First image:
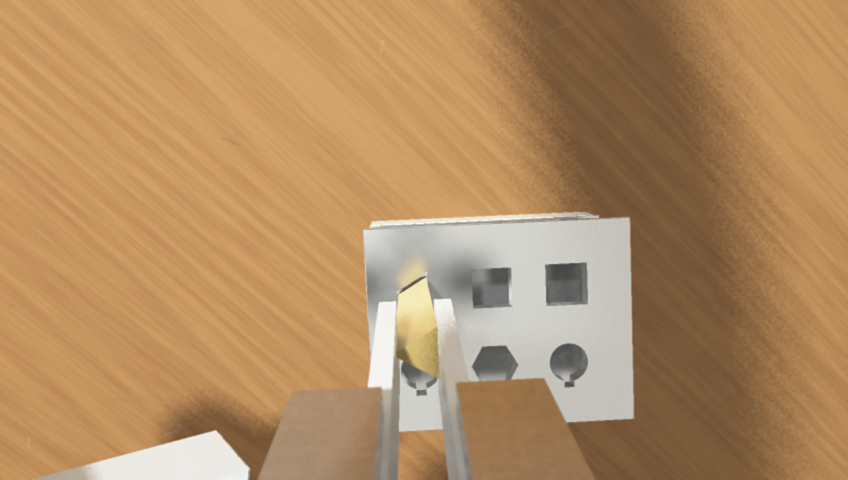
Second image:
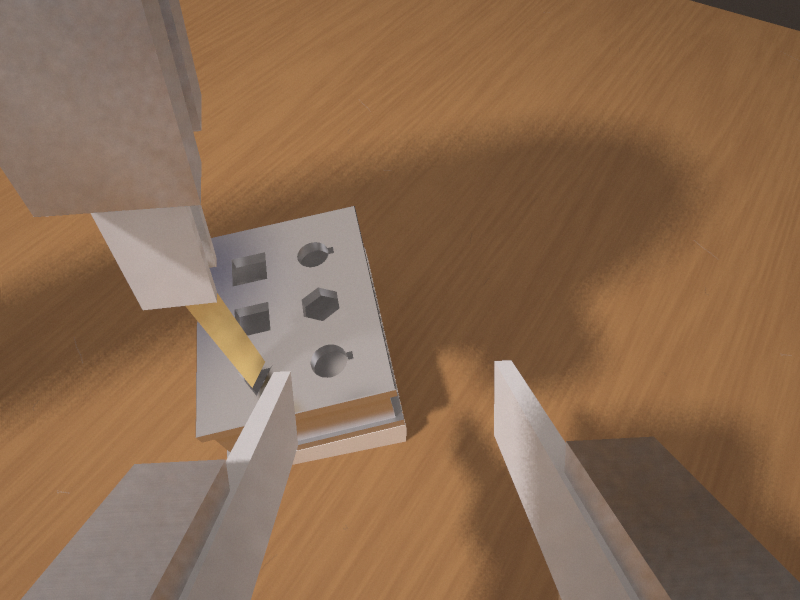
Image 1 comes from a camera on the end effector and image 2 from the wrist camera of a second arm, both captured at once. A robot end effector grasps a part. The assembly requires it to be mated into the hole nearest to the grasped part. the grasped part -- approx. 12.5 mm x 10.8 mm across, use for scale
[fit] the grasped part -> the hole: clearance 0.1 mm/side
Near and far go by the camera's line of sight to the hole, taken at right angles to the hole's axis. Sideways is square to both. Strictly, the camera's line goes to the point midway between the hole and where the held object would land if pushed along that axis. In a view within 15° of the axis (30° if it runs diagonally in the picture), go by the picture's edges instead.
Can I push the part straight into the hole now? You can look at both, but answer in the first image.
Yes. It's lined up and straight, so slide it straight in.
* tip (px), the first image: [417, 293]
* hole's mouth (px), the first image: [416, 291]
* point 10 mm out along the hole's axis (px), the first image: [417, 295]
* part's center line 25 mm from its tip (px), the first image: [418, 305]
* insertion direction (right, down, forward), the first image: [-0.03, -0.06, 1.00]
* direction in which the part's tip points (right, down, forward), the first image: [-0.03, -0.06, 1.00]
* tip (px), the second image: [251, 372]
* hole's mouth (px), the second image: [255, 378]
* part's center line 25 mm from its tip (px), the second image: [229, 344]
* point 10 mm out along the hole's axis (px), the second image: [247, 367]
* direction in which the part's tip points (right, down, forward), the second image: [0.10, 0.54, 0.83]
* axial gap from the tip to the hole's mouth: 5 mm
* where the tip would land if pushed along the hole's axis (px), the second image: [255, 377]
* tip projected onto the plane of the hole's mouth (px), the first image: [417, 291]
